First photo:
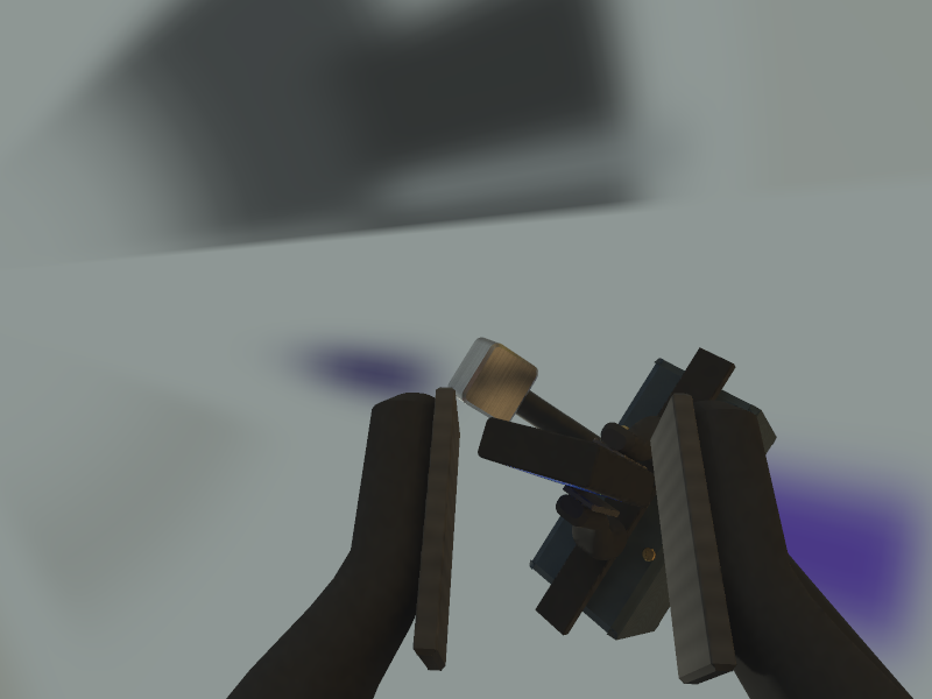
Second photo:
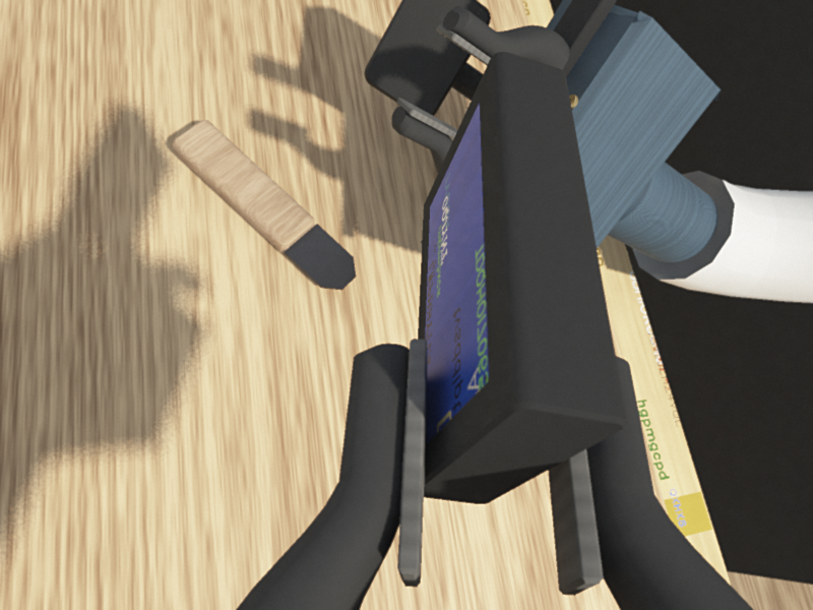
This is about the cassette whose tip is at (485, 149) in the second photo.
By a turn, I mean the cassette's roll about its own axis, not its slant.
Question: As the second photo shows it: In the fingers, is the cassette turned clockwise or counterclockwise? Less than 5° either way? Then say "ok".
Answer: Clockwise
